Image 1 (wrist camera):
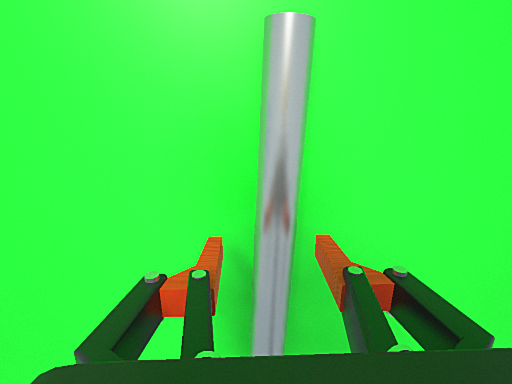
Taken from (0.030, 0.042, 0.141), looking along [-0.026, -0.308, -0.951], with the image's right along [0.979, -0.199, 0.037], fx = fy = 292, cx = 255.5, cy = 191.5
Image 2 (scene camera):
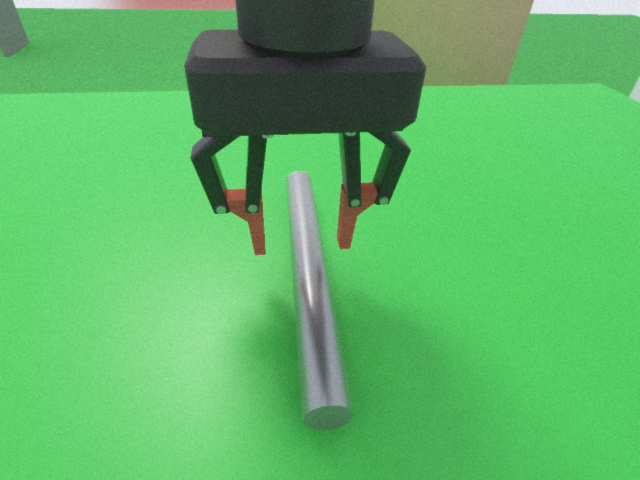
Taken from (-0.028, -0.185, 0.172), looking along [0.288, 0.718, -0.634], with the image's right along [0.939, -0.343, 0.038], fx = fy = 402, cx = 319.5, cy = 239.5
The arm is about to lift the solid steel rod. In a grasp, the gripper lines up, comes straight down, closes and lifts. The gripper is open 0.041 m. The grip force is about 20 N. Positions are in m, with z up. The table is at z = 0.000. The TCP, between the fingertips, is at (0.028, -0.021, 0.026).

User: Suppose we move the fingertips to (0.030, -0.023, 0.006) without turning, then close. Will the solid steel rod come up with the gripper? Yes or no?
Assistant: Yes
